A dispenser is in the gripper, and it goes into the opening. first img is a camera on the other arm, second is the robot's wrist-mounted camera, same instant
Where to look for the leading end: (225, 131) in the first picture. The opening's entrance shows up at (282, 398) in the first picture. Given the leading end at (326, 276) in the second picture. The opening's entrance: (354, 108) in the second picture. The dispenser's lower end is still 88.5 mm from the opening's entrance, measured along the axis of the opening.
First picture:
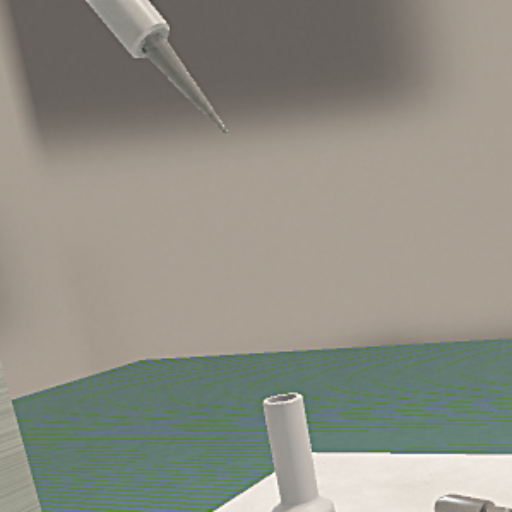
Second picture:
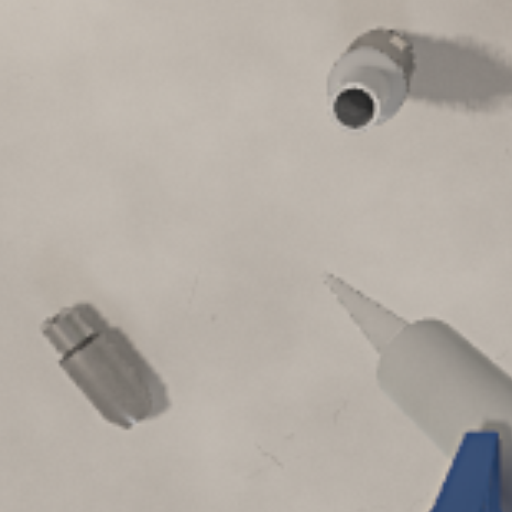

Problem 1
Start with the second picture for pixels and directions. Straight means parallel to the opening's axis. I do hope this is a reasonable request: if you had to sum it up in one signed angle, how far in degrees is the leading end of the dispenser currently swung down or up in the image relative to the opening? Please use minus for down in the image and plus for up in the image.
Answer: +10°

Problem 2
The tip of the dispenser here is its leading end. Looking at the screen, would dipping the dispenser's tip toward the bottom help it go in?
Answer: Yes

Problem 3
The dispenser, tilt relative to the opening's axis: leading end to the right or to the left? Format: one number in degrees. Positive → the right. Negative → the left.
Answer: -30

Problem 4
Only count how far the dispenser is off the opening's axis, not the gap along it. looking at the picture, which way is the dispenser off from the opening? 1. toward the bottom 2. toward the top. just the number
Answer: 1

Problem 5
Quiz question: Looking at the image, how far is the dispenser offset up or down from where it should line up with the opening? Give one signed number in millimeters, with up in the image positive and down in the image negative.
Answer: -18.8 mm
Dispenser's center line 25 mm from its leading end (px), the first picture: (173, 69)
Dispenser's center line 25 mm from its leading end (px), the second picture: (388, 332)
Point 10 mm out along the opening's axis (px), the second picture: (351, 114)
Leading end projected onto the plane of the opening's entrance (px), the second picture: (363, 179)
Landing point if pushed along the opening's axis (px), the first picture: (271, 389)
